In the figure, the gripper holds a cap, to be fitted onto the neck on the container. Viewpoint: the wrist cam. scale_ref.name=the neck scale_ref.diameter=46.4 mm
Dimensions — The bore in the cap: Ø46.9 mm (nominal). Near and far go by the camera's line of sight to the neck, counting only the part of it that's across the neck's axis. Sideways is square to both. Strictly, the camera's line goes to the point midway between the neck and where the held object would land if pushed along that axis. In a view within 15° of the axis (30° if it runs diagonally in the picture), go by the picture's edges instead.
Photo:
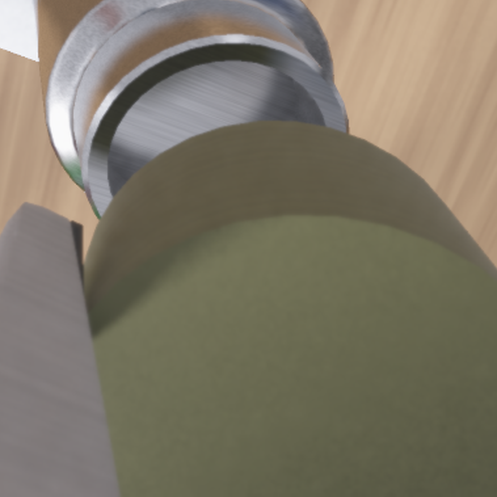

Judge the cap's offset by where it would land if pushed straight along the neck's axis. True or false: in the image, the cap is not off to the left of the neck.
False
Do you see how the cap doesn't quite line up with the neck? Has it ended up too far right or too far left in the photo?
It's ended up too far left.
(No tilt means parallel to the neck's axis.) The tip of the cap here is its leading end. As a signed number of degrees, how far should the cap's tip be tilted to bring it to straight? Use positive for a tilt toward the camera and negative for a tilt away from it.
+17°
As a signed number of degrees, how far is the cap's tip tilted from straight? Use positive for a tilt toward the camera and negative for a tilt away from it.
-17°
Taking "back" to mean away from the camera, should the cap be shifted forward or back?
forward
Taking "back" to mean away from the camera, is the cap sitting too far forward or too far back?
too far back
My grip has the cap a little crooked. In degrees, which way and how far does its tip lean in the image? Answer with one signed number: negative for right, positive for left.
-6°
